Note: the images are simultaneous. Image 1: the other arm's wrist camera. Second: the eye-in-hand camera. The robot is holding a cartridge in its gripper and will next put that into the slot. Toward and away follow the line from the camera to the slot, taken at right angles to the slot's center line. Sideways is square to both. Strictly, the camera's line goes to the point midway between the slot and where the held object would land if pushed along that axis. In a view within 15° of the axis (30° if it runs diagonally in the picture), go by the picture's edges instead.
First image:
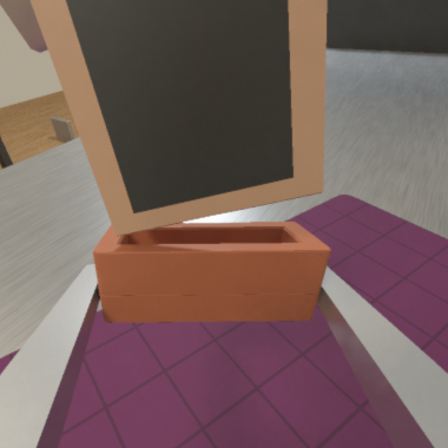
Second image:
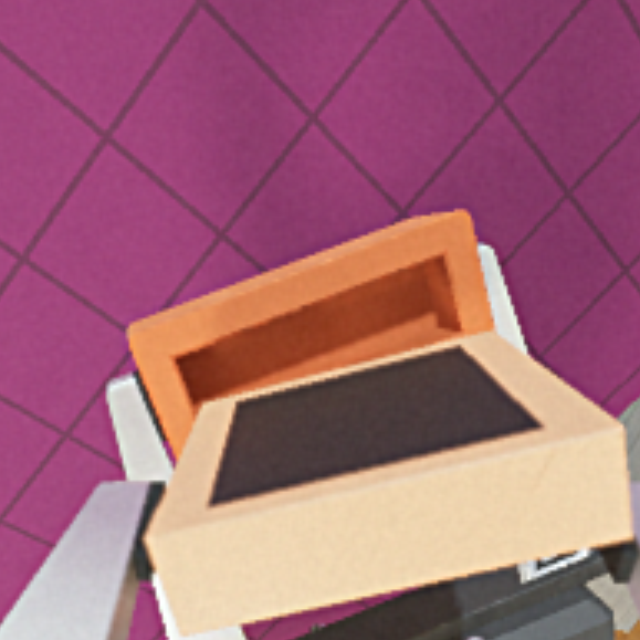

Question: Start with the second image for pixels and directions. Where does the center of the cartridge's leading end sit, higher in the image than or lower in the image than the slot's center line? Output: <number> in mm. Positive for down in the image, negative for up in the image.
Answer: 6.7

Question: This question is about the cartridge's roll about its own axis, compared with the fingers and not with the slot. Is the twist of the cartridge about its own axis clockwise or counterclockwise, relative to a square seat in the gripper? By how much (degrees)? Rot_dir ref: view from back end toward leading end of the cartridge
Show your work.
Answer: Across its leading end, its midline runs from [213, 436] to [497, 366]
Square in the fingers, that would run from [207, 402] to [498, 402]
So it's rolled about 14° counterclockwise
=> counterclockwise, 14 degrees

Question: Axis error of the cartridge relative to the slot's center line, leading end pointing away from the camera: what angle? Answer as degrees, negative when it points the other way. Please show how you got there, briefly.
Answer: Leading end at [352, 402]
50 mm back along its center line: [380, 506]
If it were straight, that would be at [468, 472]
The difference has a component of 56.4 px toward the camera
At about 7.51 px/mm, that's 56.4 / 7.51 = 7.5 mm
Its back end leans asin(7.5 / 50) = 9° that way, so its leading end points away from the camera
=> 9

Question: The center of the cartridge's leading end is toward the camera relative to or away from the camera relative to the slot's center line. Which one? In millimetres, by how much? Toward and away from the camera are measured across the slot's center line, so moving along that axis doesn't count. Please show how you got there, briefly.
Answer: The second image: leading end at [352, 402], slot at [323, 345]
The first image: leading end at [211, 209], slot at [207, 234]
Let g be the gap along the axis, d the offset away from the second image's camera, and s the offset downward in the second image
s ≈ 6.7 mm
In the second image it looks 8.6 mm out along the axis: 0.26 g + 0.96 d - 0.08 s = 8.6
In the first image it looks 6.8 mm out along the axis: 0.95 g - 0.2 d - 0.25 s = 6.8
Solving: g = 10.3 mm, d = 6.7 mm
=> away, 6.7 mm

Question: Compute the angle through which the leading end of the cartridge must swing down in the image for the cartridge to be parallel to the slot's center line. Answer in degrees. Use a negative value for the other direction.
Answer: 10

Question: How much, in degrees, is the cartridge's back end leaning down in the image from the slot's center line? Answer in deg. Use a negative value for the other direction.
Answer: 10

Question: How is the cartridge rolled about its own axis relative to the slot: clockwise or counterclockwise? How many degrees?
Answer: clockwise, 4 degrees

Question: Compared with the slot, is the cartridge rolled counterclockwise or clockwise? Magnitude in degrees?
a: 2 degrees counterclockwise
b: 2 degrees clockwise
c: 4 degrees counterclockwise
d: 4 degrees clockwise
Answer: d
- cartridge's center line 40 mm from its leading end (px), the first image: [177, 16]
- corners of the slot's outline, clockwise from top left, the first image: [126, 228], [283, 226], [301, 242], [118, 243]
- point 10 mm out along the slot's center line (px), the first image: [208, 202]
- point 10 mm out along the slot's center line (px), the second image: [337, 351]
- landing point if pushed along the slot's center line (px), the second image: [337, 393]
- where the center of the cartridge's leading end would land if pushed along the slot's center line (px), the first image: [210, 245]

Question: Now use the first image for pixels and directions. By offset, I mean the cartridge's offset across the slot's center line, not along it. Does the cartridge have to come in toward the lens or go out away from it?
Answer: out

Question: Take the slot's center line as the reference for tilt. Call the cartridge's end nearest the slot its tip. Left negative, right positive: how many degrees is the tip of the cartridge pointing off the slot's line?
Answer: 13°
